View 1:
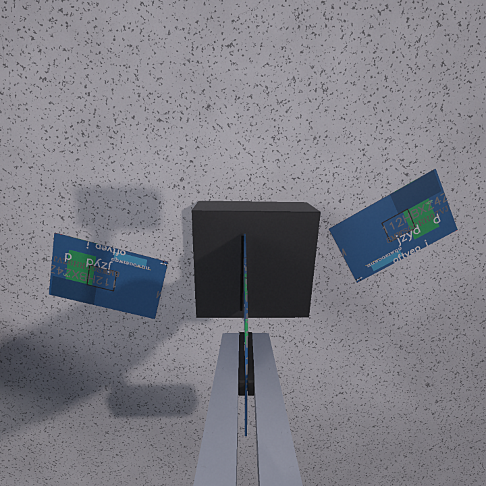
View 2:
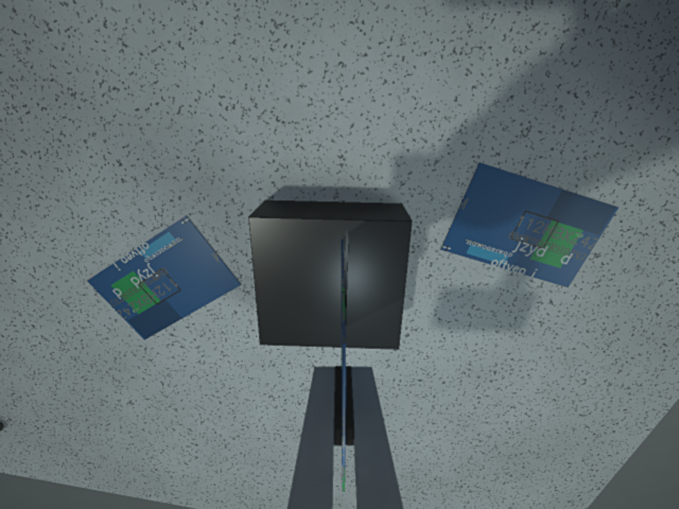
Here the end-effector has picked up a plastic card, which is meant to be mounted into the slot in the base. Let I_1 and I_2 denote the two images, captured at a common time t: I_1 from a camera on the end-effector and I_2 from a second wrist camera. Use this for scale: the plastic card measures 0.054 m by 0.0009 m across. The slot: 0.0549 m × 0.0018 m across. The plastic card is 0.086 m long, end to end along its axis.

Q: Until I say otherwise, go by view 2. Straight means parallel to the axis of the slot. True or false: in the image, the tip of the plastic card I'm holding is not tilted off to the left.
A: False
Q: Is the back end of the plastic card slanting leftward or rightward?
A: It slants rightward.
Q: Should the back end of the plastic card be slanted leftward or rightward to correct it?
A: It should be slanted leftward.
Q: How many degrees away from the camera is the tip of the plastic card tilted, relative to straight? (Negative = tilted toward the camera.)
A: 2°
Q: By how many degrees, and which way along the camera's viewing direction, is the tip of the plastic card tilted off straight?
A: 2° away from the camera
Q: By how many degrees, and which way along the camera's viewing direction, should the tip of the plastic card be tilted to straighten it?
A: 2° toward the camera
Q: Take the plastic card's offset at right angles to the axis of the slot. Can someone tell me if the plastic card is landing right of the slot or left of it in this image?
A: It's landing left of it.
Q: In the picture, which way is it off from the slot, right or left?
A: left
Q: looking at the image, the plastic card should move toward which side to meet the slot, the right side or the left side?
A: the right side
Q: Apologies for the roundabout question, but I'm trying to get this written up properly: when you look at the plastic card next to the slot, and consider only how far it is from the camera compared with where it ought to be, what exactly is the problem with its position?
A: It's too far from the camera
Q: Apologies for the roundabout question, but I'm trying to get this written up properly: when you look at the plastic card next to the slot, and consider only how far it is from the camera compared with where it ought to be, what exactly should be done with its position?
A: Move it closer to the camera
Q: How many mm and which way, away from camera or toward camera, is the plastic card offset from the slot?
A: 3.0 mm away from the camera.
